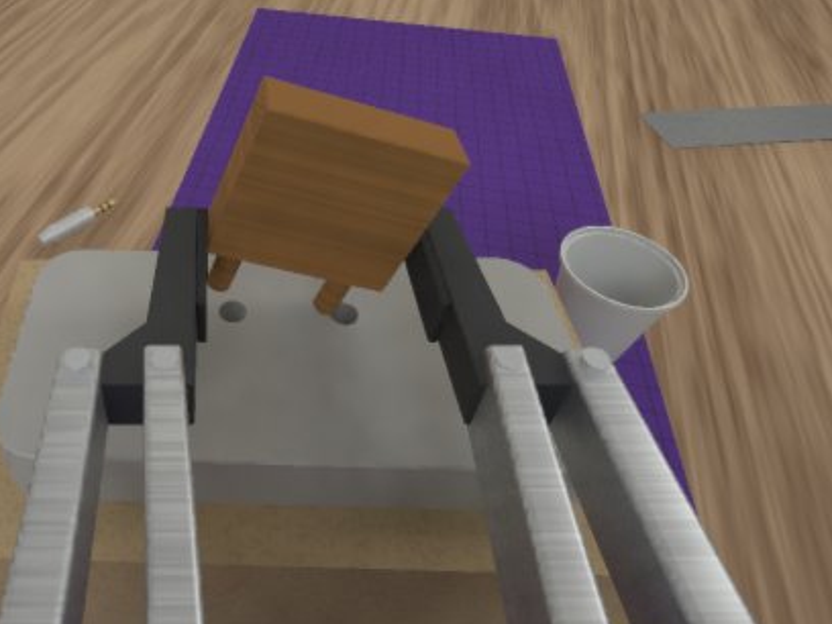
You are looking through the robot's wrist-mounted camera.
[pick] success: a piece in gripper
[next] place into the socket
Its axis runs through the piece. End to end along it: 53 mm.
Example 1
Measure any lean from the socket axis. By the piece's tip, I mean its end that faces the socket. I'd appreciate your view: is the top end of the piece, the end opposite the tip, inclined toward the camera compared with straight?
No

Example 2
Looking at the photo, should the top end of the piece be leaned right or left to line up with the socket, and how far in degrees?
Left, 17°

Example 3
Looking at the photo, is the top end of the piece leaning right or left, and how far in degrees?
Right, 17°

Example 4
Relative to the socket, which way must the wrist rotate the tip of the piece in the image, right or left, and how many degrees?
Right, 17 degrees

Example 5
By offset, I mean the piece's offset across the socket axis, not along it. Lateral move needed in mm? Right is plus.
4.5 mm
